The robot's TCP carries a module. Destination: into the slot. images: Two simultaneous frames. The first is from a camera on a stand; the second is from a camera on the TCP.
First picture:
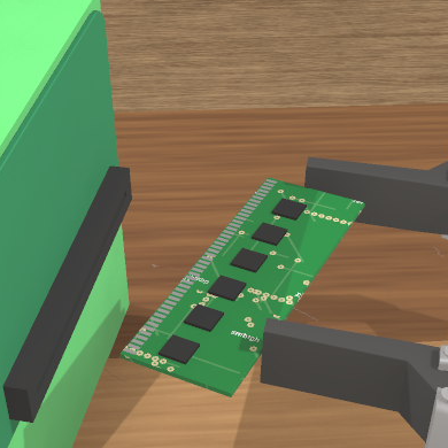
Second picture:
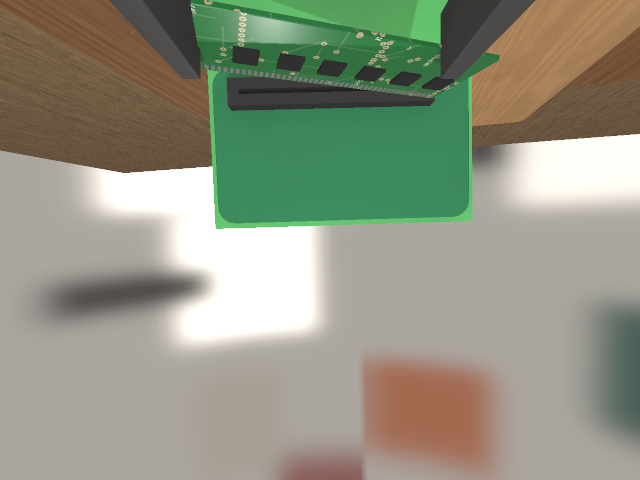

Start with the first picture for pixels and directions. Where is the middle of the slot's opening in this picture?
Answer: (86, 282)

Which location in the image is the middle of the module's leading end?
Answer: (200, 258)

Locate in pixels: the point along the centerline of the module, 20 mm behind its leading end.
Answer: (260, 277)

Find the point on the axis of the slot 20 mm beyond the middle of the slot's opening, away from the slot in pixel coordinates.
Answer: (148, 290)

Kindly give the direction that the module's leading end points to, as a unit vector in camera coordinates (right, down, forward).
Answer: [-0.88, -0.24, 0.40]

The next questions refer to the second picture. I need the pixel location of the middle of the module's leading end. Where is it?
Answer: (330, 83)

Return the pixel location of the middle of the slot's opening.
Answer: (331, 89)

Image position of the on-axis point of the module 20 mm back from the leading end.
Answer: (349, 58)

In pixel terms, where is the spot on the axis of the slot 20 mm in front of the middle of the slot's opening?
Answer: (333, 69)

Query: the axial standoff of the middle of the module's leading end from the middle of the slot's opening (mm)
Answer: 36

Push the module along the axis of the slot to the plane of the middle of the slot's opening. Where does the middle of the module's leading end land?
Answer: (327, 116)

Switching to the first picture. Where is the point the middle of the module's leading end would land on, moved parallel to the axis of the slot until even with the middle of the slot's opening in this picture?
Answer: (84, 244)

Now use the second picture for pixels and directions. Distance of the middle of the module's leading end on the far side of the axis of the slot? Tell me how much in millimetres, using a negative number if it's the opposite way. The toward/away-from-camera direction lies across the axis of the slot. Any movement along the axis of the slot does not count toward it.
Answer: -13

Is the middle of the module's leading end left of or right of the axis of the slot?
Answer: left

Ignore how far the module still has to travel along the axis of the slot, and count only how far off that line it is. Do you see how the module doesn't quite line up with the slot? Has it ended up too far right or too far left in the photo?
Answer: It's ended up too far left.

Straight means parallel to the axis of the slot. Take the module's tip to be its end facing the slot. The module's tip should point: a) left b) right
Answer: b

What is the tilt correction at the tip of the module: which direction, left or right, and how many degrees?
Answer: Right, 16°

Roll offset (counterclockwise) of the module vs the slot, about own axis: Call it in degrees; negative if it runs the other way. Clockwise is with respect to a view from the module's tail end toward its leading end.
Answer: -1
